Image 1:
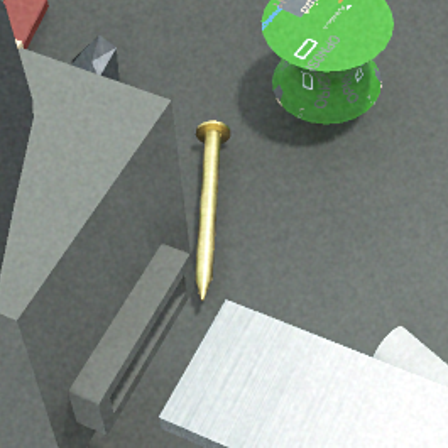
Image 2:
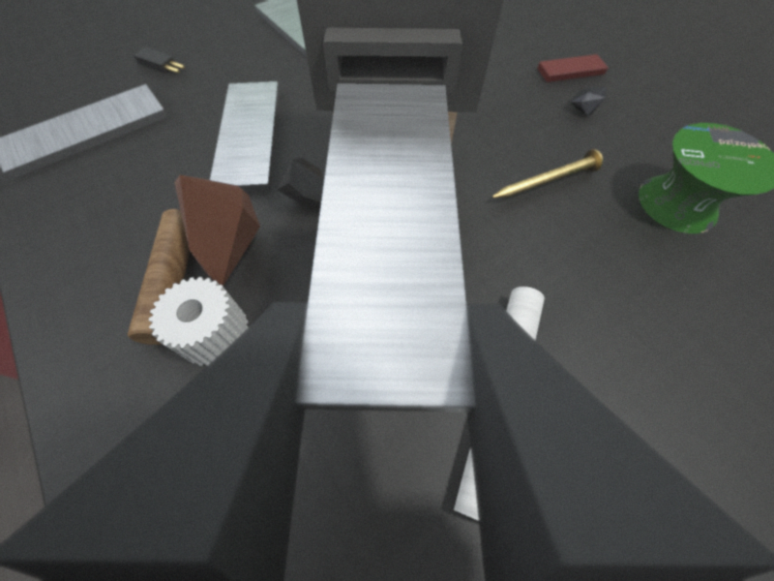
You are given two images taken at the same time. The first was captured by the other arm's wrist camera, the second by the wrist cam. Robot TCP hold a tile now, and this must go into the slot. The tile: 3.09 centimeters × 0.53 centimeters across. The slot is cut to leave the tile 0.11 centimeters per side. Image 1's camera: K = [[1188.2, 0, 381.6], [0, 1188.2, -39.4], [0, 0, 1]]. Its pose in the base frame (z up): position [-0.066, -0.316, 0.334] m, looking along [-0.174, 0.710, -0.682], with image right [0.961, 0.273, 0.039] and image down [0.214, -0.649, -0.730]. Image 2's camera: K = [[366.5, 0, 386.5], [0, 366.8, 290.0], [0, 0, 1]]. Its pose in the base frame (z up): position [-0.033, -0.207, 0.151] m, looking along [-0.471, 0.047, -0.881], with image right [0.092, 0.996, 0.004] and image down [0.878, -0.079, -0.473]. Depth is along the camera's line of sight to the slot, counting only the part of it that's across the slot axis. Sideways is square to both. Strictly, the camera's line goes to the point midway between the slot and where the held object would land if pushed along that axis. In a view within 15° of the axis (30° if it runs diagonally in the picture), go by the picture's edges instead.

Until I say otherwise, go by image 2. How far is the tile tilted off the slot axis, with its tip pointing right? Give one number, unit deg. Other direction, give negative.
0

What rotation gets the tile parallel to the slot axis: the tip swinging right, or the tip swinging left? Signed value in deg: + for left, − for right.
0

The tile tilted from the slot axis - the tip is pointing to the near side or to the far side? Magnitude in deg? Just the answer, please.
0°
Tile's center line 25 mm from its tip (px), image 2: (390, 152)
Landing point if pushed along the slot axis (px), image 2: (391, 69)
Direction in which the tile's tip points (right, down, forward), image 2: [0.02, -0.88, 0.47]
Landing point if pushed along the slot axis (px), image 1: (149, 343)
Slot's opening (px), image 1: (150, 341)
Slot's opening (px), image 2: (392, 68)
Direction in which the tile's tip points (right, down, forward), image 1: [-0.93, -0.28, 0.25]
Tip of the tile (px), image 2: (391, 92)
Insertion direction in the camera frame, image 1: [-0.93, -0.28, 0.25]
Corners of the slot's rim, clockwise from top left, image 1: (184, 274), (186, 291), (113, 413), (109, 397)
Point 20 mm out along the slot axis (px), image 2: (392, 110)
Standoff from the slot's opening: 11.3 mm
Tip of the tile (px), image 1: (193, 361)
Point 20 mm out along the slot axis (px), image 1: (228, 373)
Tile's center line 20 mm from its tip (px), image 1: (274, 394)
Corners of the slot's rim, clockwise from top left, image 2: (337, 55), (448, 56), (444, 80), (339, 79)
